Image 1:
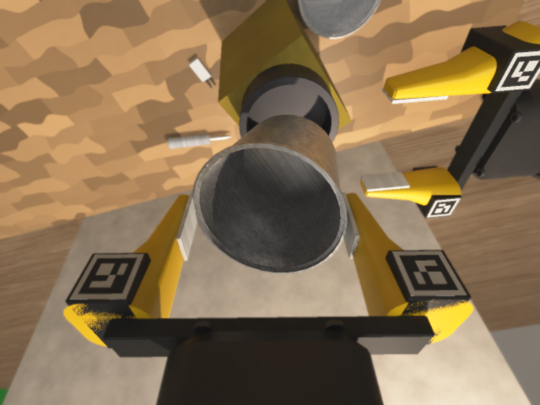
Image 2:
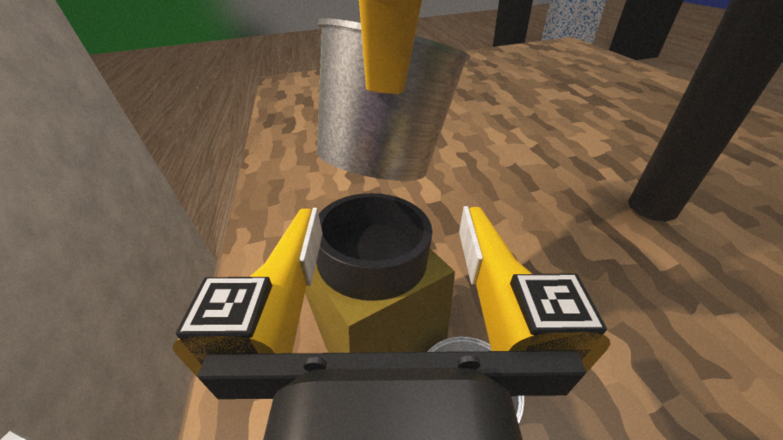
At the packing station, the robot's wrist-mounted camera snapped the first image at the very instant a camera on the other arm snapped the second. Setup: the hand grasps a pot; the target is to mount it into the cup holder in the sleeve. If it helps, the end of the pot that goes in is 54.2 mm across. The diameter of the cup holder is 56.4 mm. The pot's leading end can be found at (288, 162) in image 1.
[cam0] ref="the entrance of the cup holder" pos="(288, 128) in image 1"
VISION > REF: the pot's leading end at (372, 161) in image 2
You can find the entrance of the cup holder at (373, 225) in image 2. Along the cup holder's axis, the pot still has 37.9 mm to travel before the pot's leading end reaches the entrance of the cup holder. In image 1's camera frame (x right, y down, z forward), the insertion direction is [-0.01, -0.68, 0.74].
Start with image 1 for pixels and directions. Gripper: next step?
Swing the pot's rear end 12 deg right and 10 deg farther from the camera, pivoting on its leading end. Shift the pot 2.8 mm right and 1.0 mm closer to the camera. Then push it straight in.
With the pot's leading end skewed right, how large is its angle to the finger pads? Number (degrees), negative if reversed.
+14
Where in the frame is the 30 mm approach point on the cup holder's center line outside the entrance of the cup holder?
(291, 152)
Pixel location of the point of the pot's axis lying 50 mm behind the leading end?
(267, 212)
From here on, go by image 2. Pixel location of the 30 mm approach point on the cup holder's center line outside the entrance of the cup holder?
(374, 178)
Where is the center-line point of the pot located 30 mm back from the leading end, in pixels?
(384, 98)
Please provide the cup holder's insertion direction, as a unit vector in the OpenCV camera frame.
[-0.06, 0.79, 0.61]
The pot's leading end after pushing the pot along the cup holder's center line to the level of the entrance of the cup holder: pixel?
(371, 221)
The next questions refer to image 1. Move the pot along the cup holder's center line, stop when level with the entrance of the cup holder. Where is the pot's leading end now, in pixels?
(284, 130)
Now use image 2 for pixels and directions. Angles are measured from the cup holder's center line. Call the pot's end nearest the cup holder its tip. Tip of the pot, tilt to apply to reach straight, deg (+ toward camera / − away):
-13°
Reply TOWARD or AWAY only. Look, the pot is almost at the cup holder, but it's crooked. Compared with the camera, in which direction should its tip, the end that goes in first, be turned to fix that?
AWAY
